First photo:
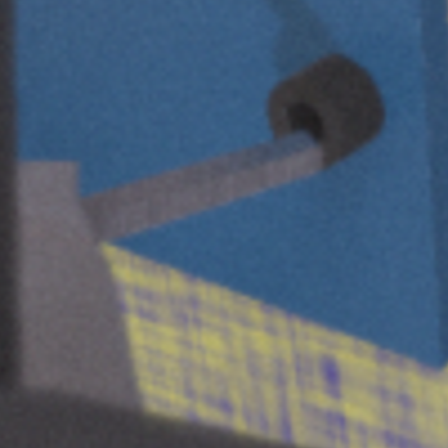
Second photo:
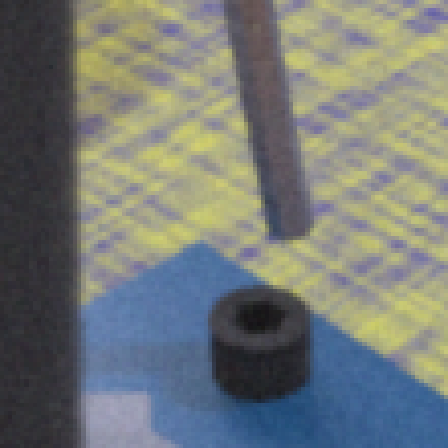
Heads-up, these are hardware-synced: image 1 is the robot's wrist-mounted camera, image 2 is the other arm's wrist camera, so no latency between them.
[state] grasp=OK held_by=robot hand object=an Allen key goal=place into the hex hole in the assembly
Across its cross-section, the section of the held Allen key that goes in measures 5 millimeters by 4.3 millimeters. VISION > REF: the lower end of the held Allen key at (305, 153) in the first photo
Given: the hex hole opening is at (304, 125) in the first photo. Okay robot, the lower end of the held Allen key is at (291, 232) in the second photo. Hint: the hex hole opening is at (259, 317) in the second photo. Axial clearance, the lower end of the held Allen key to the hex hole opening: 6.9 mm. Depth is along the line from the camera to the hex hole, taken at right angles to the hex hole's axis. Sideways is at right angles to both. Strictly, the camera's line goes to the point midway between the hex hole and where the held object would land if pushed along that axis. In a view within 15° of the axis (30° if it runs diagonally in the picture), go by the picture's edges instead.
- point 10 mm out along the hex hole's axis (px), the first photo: (241, 163)
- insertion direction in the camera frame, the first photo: [0.66, -0.39, 0.64]
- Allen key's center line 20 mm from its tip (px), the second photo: (257, 51)
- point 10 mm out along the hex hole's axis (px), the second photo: (256, 238)
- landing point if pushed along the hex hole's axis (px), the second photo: (292, 286)
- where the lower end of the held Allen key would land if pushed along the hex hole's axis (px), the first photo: (347, 127)
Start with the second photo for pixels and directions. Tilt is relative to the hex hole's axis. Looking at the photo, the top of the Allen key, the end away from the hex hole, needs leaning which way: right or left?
right
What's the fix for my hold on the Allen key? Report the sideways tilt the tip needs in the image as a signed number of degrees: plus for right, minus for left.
-8.1°
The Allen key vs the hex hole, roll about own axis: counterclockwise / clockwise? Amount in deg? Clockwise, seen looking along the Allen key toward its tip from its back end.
Can't tell exactly from this view: probably between 10.0 deg clockwise and 21.0 deg counterclockwise. I'd look again from closer, or from another side.
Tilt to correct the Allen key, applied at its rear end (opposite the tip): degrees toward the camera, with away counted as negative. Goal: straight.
9.3°
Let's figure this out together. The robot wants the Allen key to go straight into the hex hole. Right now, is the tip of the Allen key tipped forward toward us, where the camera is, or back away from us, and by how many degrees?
Forward toward us, 9.3 degrees.
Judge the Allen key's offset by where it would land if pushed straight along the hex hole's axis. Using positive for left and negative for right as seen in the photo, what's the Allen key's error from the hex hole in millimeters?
-3.5 mm
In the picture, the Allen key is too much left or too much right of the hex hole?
Too much right
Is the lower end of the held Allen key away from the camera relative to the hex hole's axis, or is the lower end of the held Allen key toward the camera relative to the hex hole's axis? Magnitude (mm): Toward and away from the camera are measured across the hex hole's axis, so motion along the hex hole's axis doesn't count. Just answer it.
away, 4.9 mm
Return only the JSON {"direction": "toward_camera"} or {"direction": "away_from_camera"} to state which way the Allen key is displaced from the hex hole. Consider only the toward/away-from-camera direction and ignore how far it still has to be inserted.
{"direction": "away_from_camera"}
